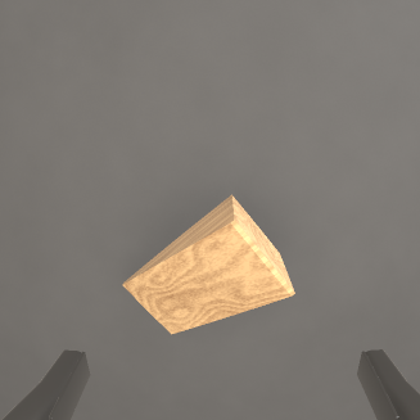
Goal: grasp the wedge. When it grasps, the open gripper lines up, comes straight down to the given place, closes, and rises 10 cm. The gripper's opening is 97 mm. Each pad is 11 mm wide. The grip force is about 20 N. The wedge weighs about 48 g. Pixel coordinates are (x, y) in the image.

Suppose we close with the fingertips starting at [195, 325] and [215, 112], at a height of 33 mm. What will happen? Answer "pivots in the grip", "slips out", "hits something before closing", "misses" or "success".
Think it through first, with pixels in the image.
Way in: clear.
The fingers overlap it by 10 mm from their tips.
They meet a corner or a slope.
That's too steep for friction to hold.
Answer: slips out
